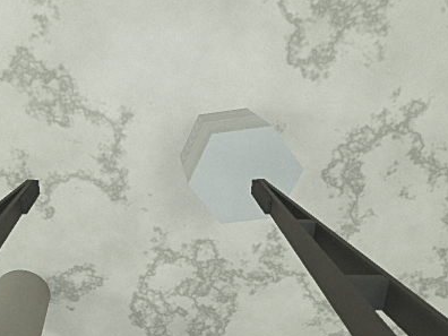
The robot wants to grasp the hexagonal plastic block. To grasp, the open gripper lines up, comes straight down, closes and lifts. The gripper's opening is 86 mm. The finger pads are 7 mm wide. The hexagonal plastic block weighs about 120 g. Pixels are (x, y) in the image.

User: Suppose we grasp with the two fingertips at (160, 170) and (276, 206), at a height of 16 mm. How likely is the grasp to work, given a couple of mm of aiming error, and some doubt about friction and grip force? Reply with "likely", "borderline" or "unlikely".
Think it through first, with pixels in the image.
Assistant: Way in: clear.
The fingers overlap it by 28 mm from their tips.
They meet a corner or a slope.
That's too steep for friction to hold.
Answer: unlikely
